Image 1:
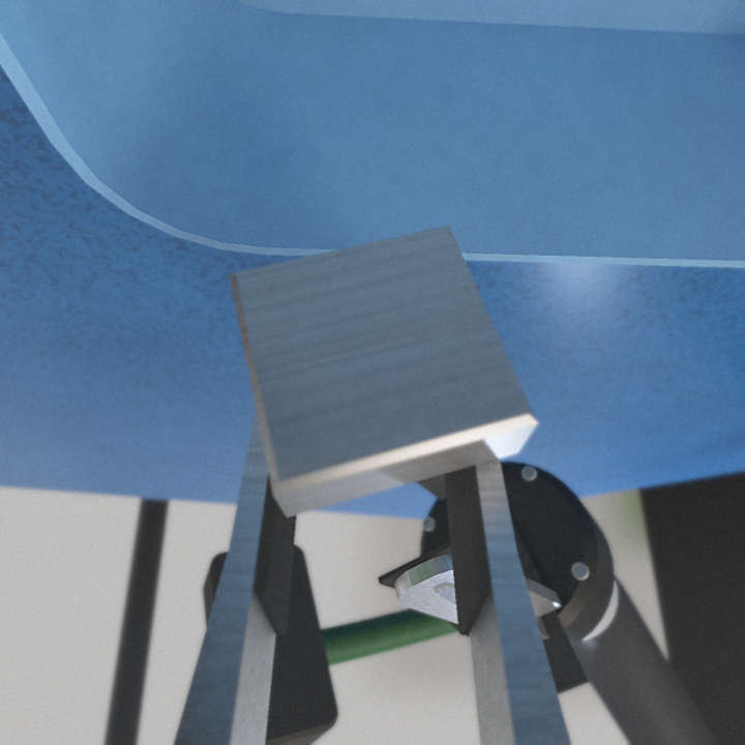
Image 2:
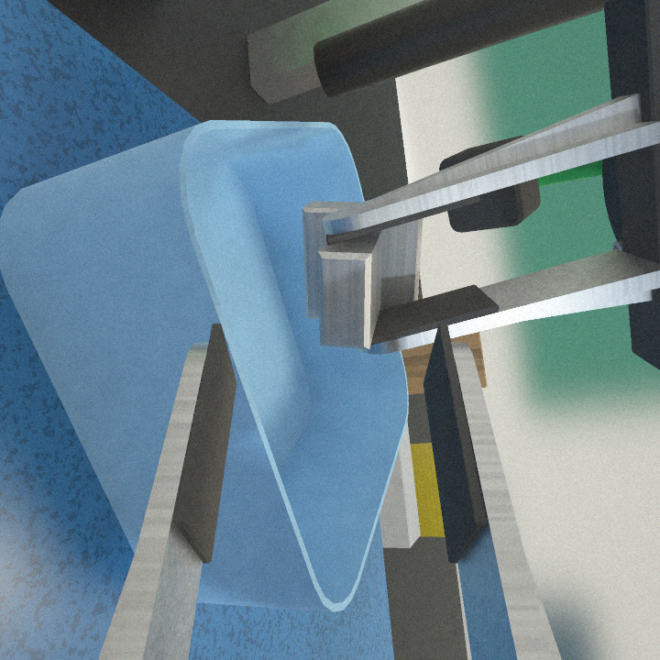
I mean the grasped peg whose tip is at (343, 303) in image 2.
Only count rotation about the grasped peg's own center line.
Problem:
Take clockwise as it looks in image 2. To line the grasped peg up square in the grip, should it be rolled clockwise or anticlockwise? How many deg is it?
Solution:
Anticlockwise, 16 deg

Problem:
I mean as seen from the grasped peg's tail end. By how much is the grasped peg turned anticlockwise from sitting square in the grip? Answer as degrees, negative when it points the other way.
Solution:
16

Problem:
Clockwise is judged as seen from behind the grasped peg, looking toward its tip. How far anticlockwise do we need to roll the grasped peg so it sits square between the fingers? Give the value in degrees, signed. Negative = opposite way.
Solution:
-16
